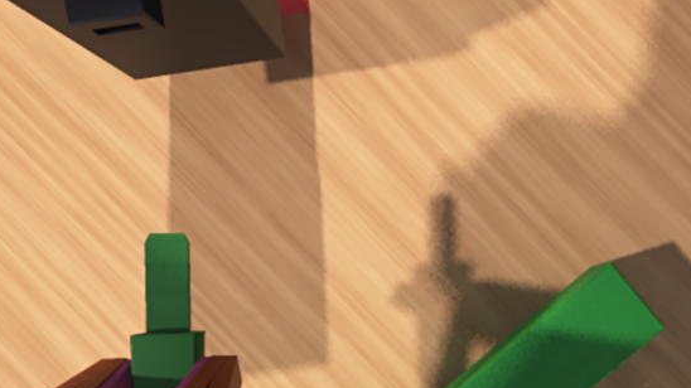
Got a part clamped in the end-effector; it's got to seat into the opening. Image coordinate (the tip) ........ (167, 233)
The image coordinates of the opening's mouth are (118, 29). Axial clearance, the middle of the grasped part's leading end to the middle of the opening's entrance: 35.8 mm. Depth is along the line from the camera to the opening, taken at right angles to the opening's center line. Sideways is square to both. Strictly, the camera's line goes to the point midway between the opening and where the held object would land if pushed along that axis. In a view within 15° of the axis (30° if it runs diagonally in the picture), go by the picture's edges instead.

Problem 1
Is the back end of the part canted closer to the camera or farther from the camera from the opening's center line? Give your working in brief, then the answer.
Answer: If it were straight, the part would be seen about 81° from end-on
It's seen about 85° from end-on
Its back end leans 85 - 81 = 4° farther from the camera, so its tip points closer to the camera
Answer: Farther
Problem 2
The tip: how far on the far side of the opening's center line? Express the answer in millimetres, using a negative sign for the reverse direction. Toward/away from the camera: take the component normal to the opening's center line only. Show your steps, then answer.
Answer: Tip at (167, 233), opening at (118, 29)
Gap along the axis ≈ 35.8 mm
Pushed straight in, it lands at (139, 43)
Its miss has a component of 13.6 px farther from the camera
Scale that way ≈ 2.42 px/mm
Offset = 13.6 / 2.42 = 5.6 mm
Answer: 5.6
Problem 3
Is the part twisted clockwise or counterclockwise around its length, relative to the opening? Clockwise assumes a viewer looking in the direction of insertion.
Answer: Clockwise
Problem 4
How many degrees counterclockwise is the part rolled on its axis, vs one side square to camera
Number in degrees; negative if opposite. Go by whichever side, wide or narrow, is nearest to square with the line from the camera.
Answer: 14
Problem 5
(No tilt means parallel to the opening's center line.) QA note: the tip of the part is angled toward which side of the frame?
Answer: Right
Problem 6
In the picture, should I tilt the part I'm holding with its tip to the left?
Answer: Yes
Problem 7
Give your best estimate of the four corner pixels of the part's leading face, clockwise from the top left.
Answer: (149, 233), (182, 233), (184, 233), (151, 233)
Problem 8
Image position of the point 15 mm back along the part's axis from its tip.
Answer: (168, 314)
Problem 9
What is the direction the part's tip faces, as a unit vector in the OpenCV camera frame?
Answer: [-0.03, -1.00, 0.02]
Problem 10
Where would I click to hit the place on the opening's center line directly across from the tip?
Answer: (147, 230)
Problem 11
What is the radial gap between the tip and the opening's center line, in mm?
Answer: 6.4
